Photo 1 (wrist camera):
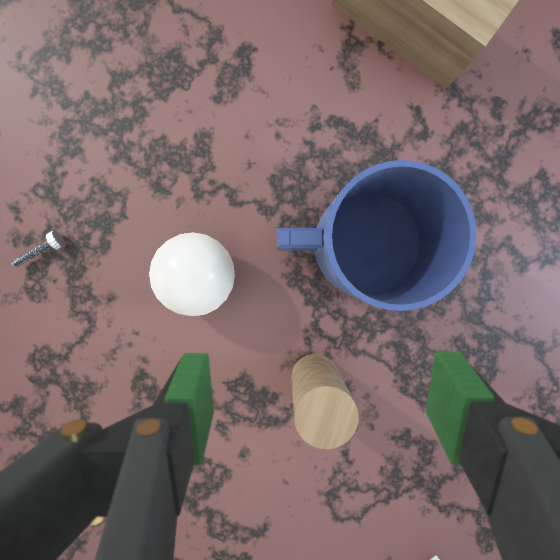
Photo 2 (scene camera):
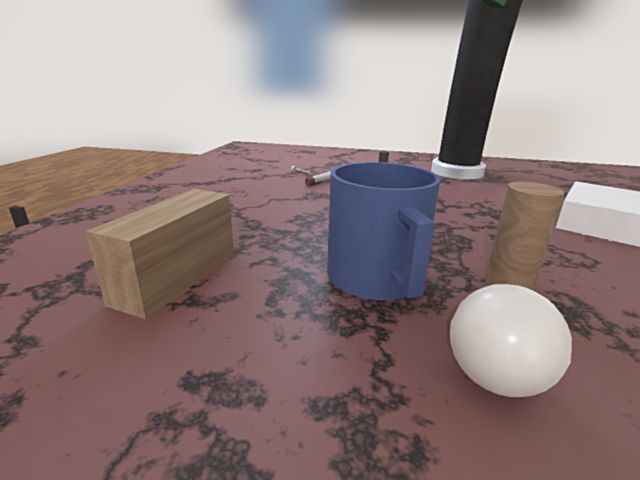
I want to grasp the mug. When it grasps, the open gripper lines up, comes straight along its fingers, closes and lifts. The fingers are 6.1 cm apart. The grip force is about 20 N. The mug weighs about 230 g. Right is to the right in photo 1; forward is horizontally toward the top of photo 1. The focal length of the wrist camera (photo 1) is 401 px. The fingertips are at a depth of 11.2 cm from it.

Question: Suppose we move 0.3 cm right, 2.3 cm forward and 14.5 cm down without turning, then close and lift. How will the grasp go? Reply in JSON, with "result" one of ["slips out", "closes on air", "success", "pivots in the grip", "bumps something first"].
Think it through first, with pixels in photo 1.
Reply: Open fingertips: [256, 280] and [352, 279]
Their height above the table: 5.9 cm
Way in: a finger hits the mug at [374, 304].
Answer: {"result": "bumps something first"}

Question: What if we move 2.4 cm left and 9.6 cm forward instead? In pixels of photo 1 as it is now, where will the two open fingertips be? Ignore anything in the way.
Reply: [122, 33] and [346, 30]

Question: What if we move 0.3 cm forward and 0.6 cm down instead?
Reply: [215, 369] and [422, 368]
